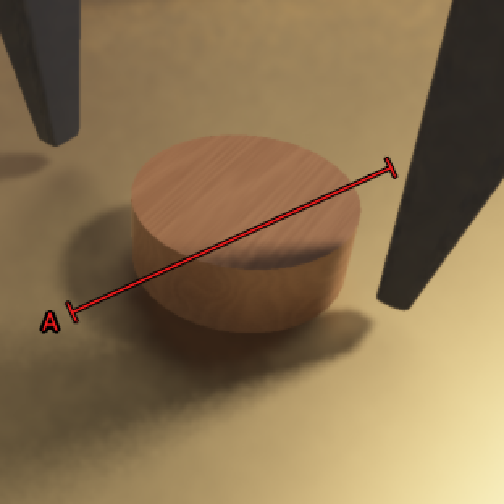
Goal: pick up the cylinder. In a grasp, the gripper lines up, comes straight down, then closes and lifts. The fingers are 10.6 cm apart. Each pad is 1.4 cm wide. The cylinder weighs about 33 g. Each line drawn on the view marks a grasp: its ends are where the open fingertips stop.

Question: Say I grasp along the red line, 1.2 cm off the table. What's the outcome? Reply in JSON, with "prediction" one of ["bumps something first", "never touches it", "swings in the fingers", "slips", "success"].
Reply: {"prediction": "success"}
